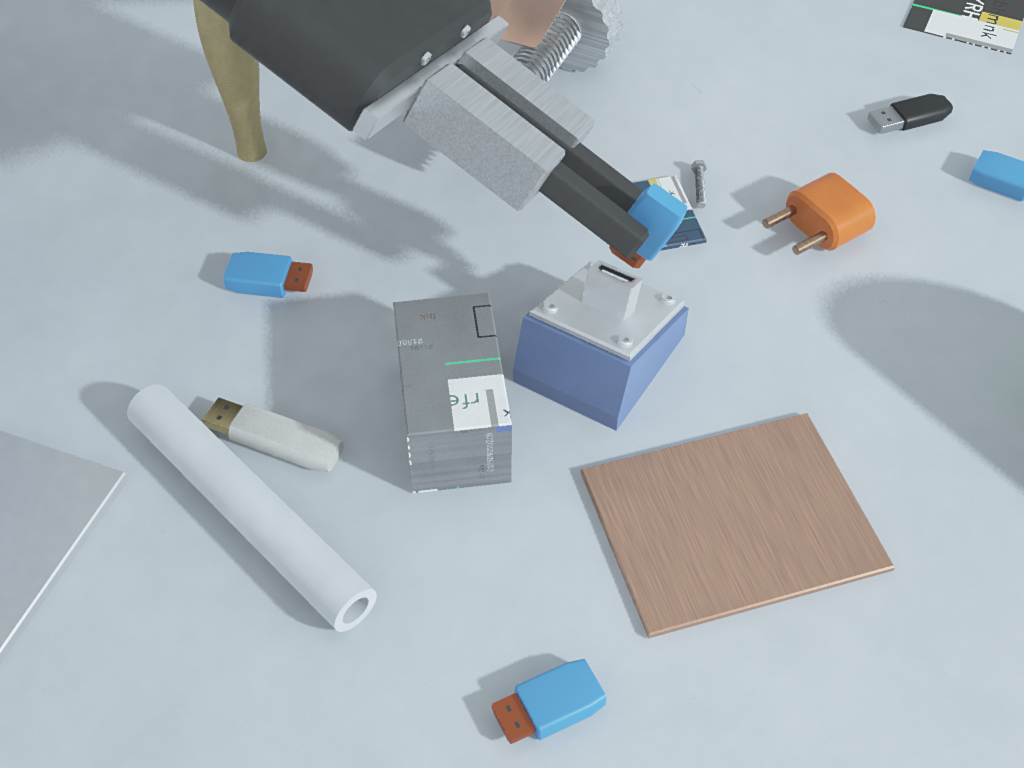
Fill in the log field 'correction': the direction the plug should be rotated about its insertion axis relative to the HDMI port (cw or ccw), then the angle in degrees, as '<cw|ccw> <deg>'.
cw 8
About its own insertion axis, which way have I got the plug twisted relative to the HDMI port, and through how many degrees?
Counterclockwise, through 8 degrees.
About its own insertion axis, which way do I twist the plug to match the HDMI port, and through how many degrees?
Clockwise, through 8 degrees.
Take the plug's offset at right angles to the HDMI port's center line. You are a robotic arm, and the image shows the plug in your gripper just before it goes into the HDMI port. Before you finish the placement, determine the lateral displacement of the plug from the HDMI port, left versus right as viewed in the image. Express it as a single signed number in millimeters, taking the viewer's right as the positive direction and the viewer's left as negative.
+1.8 mm
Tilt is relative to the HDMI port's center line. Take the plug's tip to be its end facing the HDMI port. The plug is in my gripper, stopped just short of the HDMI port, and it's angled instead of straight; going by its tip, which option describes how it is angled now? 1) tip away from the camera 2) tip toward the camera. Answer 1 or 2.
1
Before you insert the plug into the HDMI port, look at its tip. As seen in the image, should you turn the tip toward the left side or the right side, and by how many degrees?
The right side, 17 degrees
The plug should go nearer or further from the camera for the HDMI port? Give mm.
Nearer, 4.0 mm.
